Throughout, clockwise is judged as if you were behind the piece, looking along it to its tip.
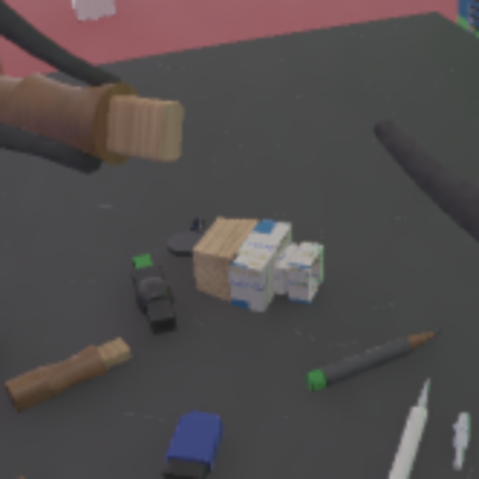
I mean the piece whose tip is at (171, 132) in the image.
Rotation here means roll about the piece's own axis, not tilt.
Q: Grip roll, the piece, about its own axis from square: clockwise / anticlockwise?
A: clockwise
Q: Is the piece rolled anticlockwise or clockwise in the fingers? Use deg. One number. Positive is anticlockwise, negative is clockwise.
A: -20
